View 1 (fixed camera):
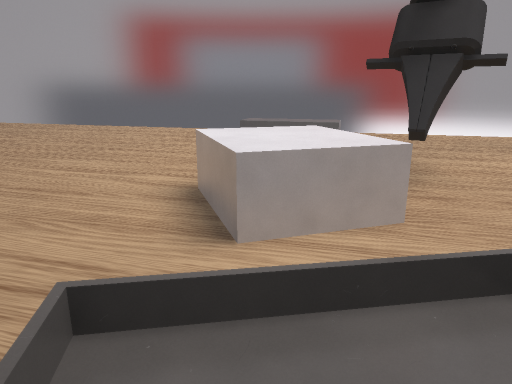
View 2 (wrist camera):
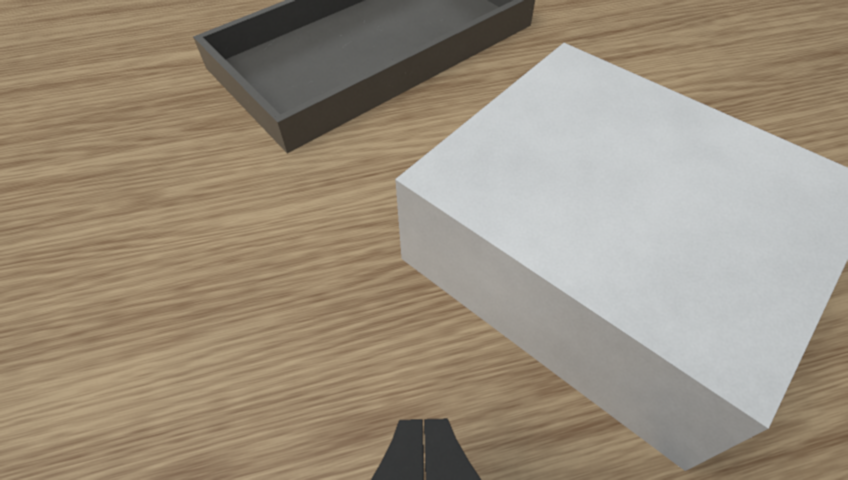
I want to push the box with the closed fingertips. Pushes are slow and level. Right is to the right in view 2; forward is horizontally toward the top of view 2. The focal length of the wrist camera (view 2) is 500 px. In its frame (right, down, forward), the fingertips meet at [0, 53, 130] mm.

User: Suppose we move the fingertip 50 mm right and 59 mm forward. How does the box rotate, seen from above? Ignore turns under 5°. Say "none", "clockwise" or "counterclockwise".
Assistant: none
